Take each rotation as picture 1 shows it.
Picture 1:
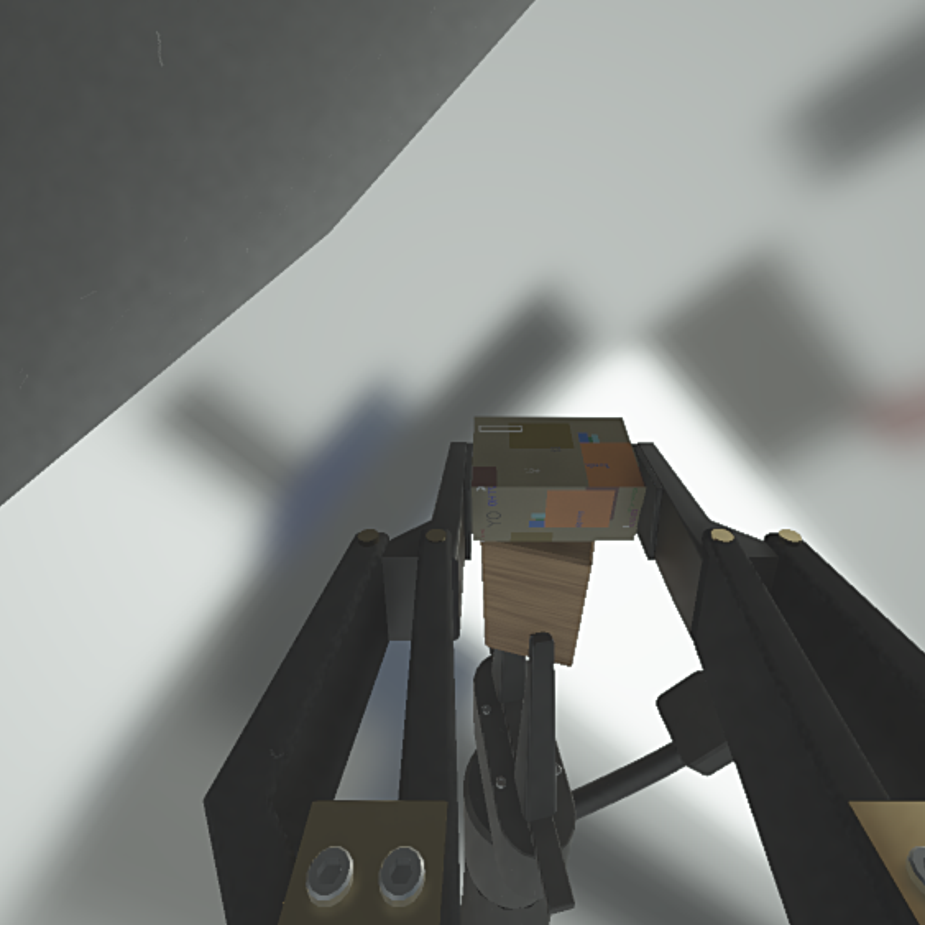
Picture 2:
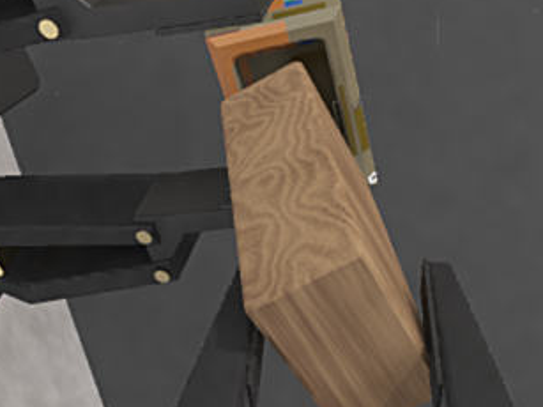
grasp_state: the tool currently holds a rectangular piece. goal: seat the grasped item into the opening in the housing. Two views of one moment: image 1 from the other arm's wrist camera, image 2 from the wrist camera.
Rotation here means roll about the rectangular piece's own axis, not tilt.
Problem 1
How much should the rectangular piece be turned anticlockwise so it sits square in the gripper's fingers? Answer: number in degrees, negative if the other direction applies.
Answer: 26

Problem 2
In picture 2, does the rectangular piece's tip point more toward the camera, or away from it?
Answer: Away
